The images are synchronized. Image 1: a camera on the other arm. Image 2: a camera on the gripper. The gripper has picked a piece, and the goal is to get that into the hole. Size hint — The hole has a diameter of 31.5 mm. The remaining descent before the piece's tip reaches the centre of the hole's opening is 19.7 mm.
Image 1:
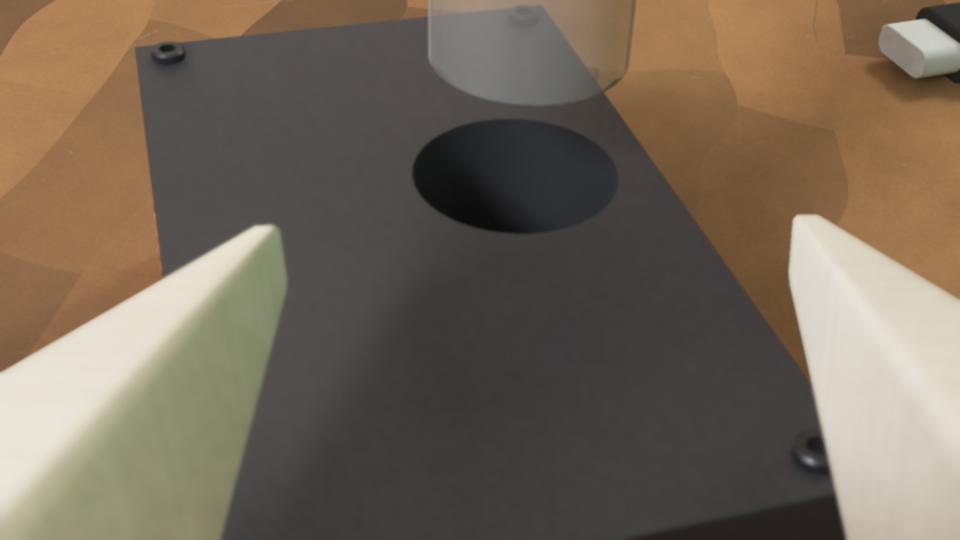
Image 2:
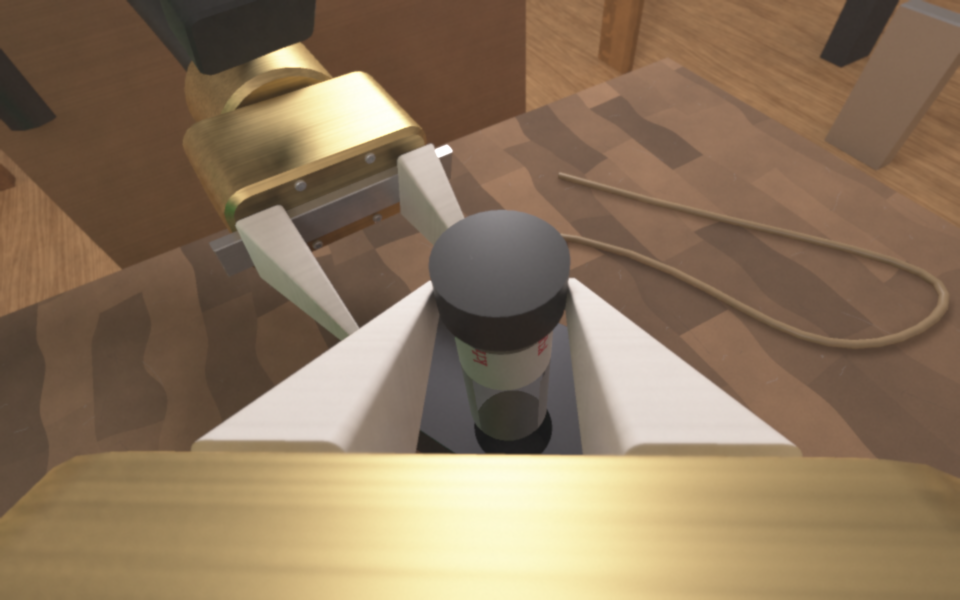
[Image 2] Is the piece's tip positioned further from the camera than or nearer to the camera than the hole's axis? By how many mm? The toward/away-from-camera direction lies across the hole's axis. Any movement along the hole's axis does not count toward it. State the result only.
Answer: 0 mm
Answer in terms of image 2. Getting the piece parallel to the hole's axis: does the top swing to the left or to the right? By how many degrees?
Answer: 0°
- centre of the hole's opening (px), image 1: x=515, y=172
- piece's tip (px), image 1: x=528, y=60
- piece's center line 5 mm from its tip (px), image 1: x=530, y=28
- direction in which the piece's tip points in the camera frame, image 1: [-0.03, 0.79, 0.62]
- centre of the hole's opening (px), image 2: x=513, y=425
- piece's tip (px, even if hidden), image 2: x=508, y=404
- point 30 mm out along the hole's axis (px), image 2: x=511, y=391
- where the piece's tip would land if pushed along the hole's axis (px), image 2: x=509, y=425
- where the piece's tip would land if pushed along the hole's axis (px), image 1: x=521, y=176
